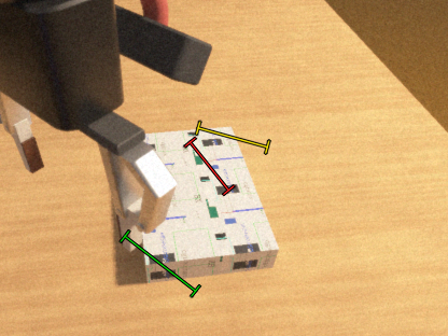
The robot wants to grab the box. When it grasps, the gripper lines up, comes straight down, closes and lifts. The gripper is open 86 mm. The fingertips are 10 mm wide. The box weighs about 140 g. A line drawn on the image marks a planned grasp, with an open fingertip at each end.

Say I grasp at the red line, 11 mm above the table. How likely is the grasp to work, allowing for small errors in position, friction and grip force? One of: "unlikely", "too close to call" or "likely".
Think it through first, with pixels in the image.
Open fingertips: (190, 142) and (228, 190)
Way in: a finger hits the box at (234, 177).
Answer: unlikely
